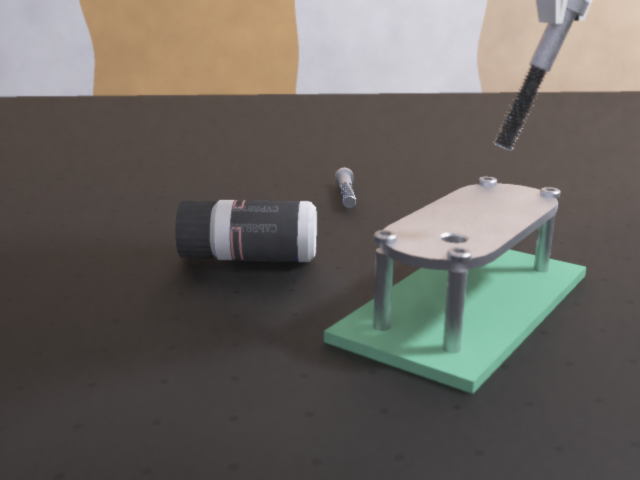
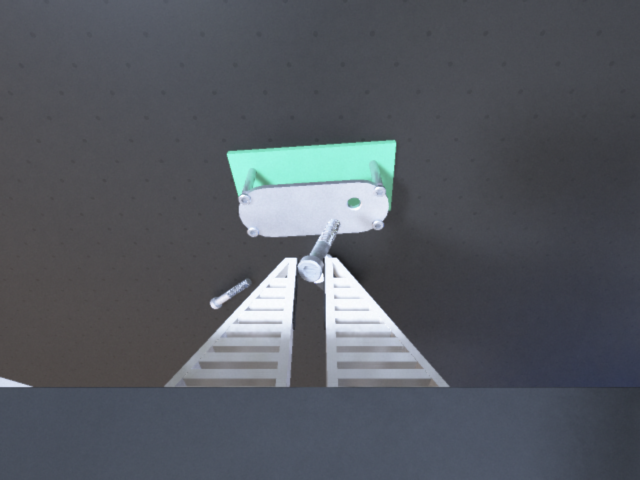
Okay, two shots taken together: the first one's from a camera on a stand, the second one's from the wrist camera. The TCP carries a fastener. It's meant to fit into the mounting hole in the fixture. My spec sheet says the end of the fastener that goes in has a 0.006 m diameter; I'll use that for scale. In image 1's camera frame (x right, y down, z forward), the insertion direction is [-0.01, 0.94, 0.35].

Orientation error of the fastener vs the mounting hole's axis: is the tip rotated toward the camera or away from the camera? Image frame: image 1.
Toward
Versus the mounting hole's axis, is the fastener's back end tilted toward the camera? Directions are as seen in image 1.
No
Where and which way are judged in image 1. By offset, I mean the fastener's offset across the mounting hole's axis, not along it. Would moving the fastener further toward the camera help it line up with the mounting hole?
Yes
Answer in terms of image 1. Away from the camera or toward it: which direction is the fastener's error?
Away from the camera.
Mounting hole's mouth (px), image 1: [454, 238]
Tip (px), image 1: [502, 146]
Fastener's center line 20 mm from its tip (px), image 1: [534, 77]
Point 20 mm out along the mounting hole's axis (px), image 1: [459, 168]
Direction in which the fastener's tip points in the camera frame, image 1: [-0.36, 0.89, 0.29]
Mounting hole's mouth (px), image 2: [354, 203]
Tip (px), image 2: [334, 224]
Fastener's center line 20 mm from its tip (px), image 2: [324, 243]
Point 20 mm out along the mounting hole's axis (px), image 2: [357, 228]
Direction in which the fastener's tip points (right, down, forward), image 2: [0.25, -0.44, 0.86]
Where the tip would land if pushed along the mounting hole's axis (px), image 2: [332, 193]
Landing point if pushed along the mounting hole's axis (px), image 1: [494, 232]
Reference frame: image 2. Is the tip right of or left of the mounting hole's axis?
Left
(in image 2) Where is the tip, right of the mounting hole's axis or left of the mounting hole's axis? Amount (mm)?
10.6 mm left
